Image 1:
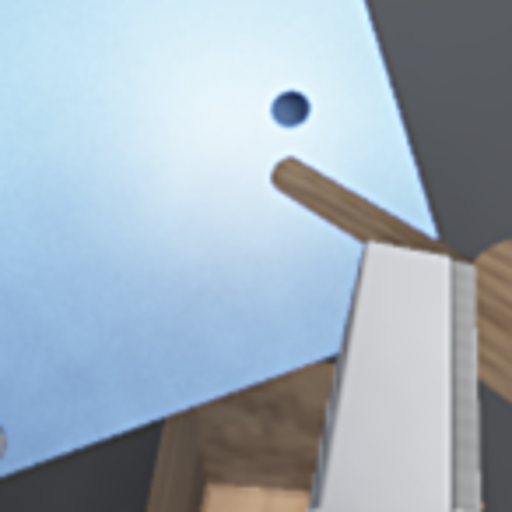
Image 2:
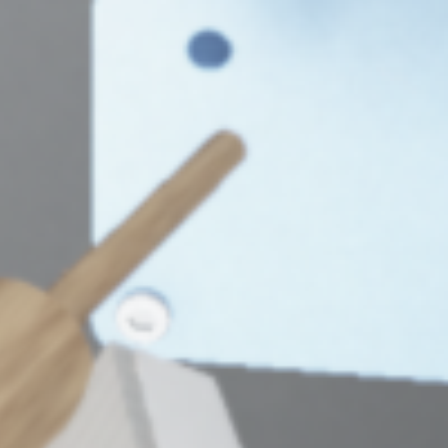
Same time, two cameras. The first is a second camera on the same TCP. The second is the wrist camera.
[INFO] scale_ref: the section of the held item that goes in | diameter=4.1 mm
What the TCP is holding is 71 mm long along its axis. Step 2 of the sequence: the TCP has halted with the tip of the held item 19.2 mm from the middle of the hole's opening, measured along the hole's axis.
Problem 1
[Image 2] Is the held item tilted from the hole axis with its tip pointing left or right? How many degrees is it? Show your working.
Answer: Tip at (228, 148)
30 mm back along its center line: (87, 285)
If it were straight, that would be at (208, 310)
The difference has a component of 123.4 px left
At about 12.35 px/mm, that's 123.4 / 12.35 = 10.0 mm
Its tail end leans asin(10.0 / 30) = 19° that way, so its tip points right
Answer: 19° right
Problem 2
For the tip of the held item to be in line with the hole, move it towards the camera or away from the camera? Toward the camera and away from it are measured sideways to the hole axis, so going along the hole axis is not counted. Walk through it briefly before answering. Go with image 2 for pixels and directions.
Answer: Image 2: tip at (228, 148), hole at (209, 50)
Image 1: tip at (287, 174), hole at (290, 109)
Let g be the gap along the axis, d the offset away from image 2's camera, and s the offset to the right in image 2
s ≈ 3.0 mm
In image 2 it looks 8.8 mm out along the axis: 0.4 g + 0.91 d - 0.01 s = 8.8
In image 1 it looks 6.1 mm out along the axis: 0.4 g - 0.91 d - 0.13 s = 6.1
Solving: g = 19.2 mm, d = 1.3 mm
Answer: Towards
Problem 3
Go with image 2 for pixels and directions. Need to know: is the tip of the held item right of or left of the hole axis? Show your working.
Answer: Tip at (228, 148), hole at (209, 50)
Gap along the axis ≈ 19.2 mm
Pushed straight in, it lands at (238, 64)
Its miss has a component of 30.4 px right
Scale that way ≈ 10.06 px/mm
Offset = 30.4 / 10.06 = 3.0 mm
Answer: Right
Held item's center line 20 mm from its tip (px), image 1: (382, 232)
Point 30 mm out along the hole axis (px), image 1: (335, 220)
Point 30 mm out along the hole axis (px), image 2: (188, 185)
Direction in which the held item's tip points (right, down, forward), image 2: [0.53, -0.34, 0.78]
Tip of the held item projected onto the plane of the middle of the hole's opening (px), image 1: (262, 107)
